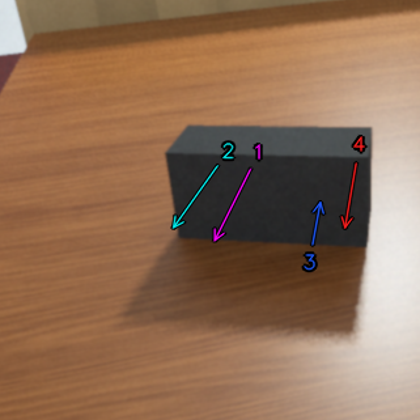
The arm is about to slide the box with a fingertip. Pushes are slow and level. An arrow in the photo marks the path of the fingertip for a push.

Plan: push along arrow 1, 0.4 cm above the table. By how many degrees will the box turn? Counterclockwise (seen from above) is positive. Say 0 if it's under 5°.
51
